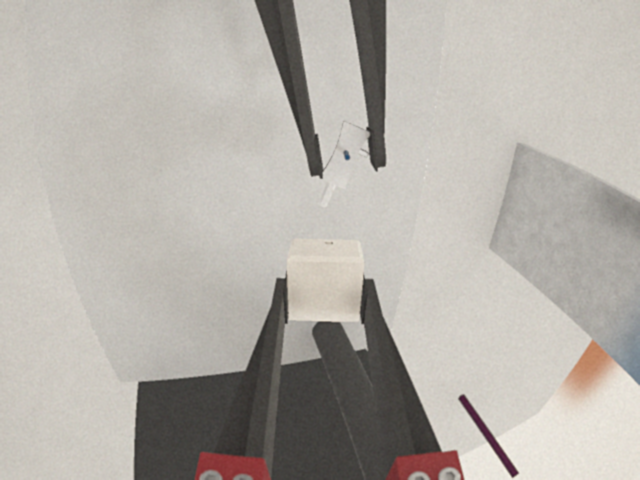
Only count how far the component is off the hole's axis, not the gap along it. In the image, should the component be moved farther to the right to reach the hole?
Yes
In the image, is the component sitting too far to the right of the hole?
No
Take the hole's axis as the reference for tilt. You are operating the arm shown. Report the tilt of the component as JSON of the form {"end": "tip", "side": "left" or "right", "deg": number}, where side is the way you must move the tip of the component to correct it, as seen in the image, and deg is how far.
{"end": "tip", "side": "right", "deg": 21.4}
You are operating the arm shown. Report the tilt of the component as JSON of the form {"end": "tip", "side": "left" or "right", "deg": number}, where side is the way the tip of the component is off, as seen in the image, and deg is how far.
{"end": "tip", "side": "left", "deg": 21.4}
